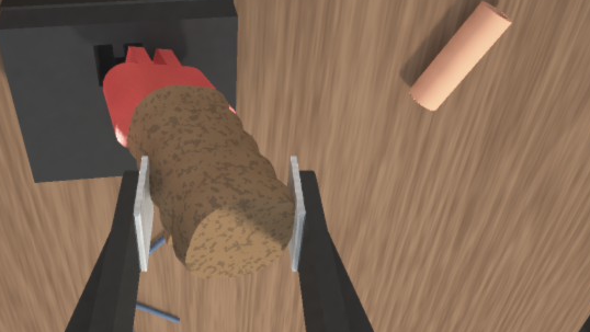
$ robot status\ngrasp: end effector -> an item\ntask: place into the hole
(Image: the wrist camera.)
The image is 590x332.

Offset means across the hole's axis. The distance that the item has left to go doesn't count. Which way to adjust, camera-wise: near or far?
Far.
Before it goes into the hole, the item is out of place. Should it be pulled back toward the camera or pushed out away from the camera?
Pushed out
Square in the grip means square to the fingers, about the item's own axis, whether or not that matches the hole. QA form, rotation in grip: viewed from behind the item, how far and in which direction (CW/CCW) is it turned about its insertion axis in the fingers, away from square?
17.4° CW
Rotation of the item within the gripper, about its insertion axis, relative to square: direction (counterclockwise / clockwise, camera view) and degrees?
clockwise, 17.4°
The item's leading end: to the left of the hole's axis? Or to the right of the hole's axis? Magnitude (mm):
7.0 mm right
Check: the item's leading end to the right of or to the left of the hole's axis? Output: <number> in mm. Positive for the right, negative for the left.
7.0
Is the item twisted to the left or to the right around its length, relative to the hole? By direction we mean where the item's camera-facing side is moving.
right
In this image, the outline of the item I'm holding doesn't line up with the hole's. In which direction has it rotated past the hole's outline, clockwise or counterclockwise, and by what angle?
Clockwise, 17.1°.
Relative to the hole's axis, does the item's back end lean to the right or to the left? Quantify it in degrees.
14.8 degrees right
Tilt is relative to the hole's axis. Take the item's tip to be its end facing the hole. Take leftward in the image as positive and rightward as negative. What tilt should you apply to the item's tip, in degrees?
-14.8°
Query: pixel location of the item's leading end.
x=145, y=66
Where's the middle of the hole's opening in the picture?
x=120, y=65
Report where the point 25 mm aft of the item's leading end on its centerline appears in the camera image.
x=172, y=115
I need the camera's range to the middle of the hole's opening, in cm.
17.8 cm
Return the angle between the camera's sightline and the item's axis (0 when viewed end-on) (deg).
34.6
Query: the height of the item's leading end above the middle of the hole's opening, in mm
2.0
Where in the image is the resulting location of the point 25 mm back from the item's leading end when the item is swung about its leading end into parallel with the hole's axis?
x=147, y=117
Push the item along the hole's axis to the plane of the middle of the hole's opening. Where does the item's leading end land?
x=144, y=63
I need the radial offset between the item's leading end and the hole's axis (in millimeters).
7.1
